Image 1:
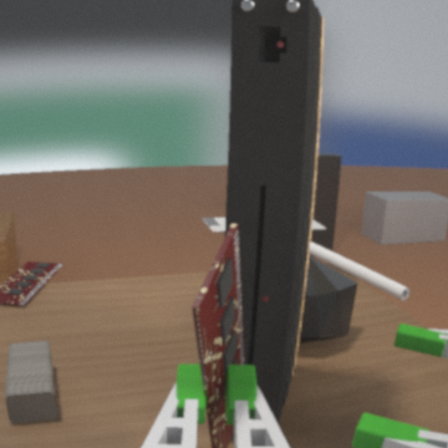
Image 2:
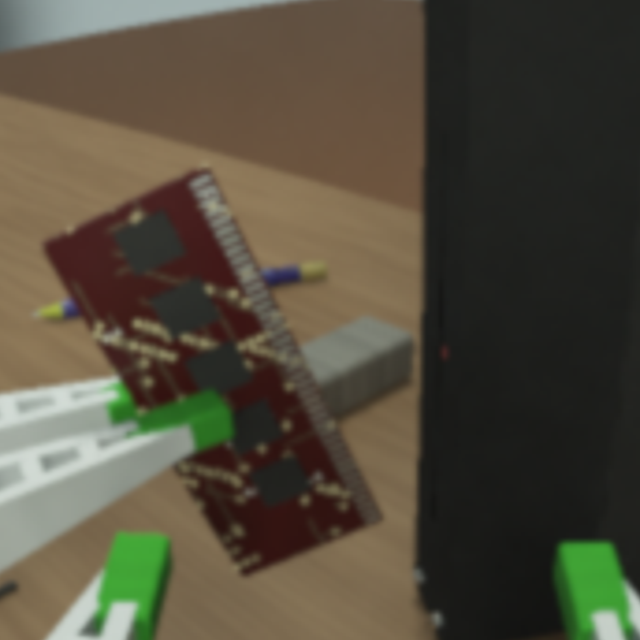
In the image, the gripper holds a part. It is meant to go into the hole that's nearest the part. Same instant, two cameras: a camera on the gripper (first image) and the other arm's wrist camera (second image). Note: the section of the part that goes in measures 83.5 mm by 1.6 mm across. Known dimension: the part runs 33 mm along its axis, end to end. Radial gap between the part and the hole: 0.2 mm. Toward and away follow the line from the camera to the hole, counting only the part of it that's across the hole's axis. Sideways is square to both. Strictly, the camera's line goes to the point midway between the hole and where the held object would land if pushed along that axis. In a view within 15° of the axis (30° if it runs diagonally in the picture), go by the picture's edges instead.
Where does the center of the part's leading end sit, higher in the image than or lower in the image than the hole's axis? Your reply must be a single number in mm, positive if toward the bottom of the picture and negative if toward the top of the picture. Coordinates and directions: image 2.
0
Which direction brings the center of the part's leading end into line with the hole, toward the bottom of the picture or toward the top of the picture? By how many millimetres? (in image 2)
0 mm
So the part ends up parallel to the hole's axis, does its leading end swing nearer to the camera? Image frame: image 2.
no
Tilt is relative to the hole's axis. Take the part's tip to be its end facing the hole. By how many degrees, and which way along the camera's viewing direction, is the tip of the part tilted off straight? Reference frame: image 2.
13.3° toward the camera
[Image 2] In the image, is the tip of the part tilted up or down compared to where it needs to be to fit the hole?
up
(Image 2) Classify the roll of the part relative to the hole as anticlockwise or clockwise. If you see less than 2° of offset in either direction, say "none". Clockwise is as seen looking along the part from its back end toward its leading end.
none
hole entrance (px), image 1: (255, 297)
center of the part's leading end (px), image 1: (240, 327)
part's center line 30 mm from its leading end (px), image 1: (211, 402)
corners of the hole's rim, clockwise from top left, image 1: (260, 189), (265, 190), (250, 388), (245, 387)
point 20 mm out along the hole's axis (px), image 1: (244, 319)
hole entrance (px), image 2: (439, 344)
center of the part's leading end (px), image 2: (304, 359)
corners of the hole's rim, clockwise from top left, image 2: (442, 137), (445, 140), (434, 518), (431, 512)
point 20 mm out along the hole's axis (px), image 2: (337, 355)
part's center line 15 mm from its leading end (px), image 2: (231, 391)
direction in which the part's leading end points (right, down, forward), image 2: [0.91, -0.40, -0.09]
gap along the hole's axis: 26 mm
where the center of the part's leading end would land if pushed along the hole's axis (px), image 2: (439, 344)
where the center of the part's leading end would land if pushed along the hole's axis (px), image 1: (255, 297)
